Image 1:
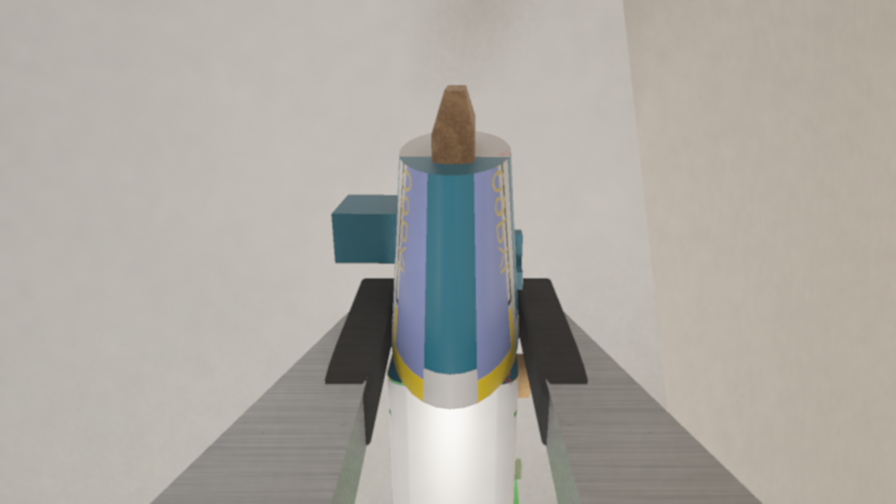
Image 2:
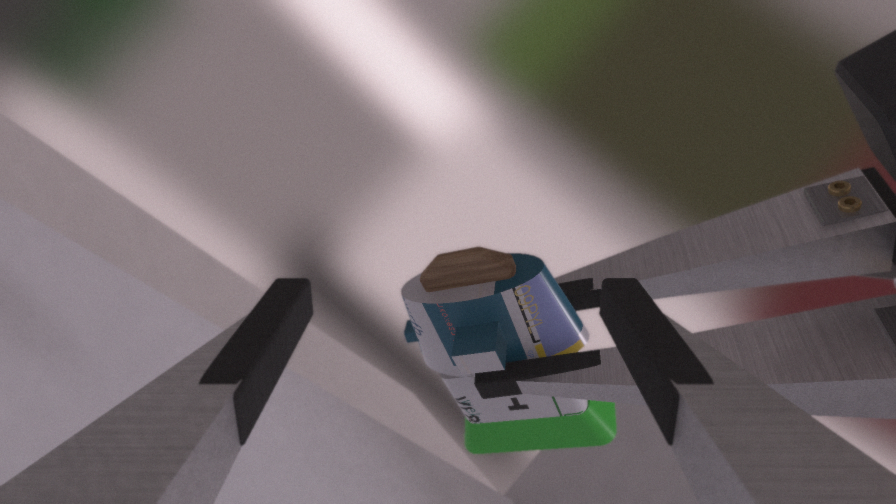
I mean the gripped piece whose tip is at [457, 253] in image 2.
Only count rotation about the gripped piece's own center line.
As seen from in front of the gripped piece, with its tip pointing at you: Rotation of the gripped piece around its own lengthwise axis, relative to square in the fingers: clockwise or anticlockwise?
clockwise

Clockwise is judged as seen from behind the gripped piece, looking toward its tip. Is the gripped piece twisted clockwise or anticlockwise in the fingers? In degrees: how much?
anticlockwise, 2°
